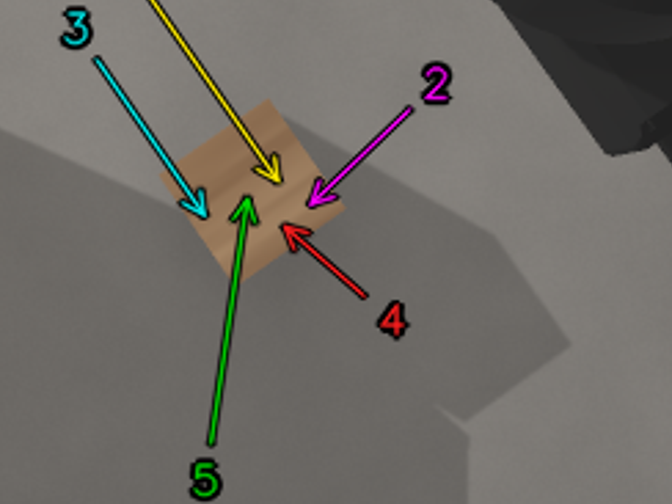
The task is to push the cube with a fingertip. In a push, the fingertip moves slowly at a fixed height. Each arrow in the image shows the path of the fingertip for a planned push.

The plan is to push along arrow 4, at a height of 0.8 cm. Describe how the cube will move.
It slides along with almost no turn.
